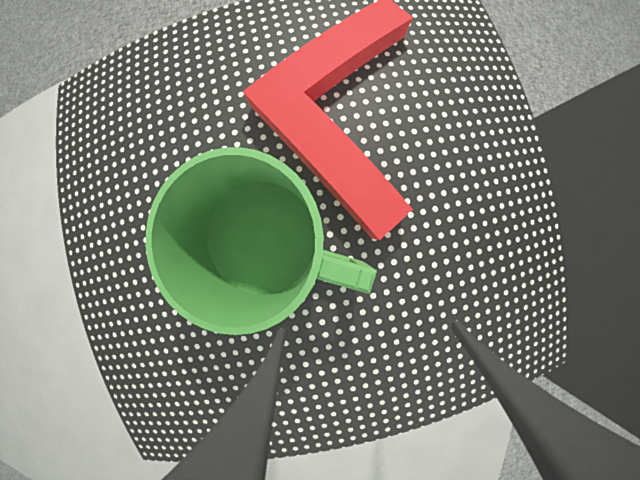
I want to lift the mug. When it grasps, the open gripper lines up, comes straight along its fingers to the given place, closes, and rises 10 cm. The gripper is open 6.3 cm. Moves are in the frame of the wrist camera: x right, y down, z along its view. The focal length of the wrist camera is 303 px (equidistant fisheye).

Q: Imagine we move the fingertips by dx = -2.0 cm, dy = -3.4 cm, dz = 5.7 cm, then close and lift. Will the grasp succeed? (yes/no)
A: yes
